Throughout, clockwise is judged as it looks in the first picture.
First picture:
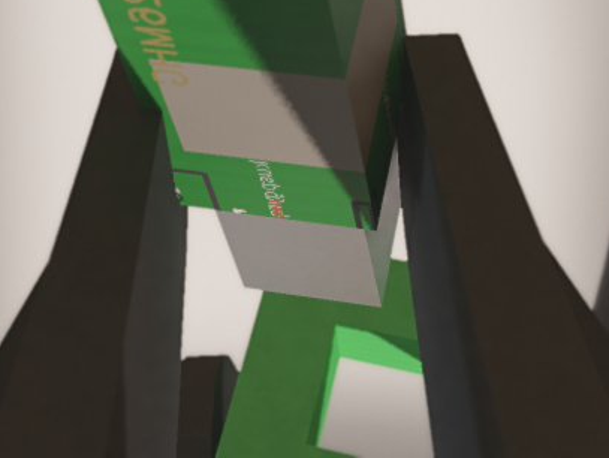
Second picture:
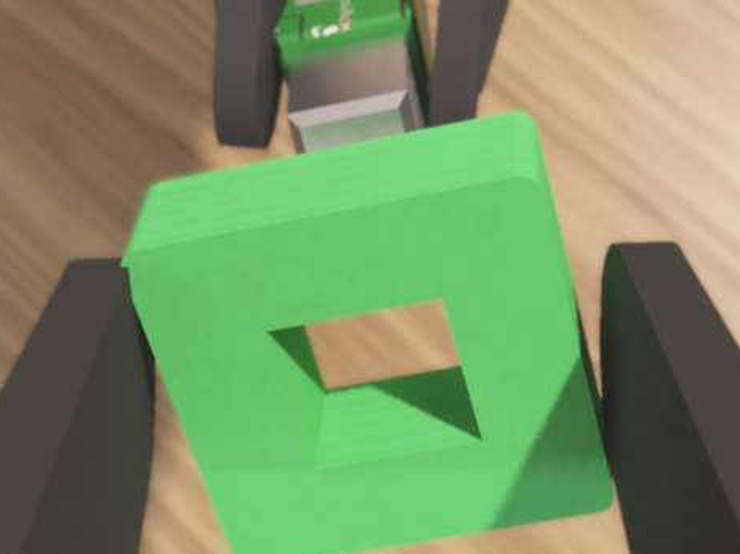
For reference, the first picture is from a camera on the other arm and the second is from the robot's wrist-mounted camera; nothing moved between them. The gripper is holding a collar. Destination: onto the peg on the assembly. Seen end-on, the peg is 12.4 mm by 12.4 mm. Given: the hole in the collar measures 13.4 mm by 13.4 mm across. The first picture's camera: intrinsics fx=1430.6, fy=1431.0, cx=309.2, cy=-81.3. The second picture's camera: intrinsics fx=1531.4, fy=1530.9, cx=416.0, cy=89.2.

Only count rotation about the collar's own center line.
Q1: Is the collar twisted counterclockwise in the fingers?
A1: no
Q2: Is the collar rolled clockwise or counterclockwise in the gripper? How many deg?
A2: clockwise, 13 degrees
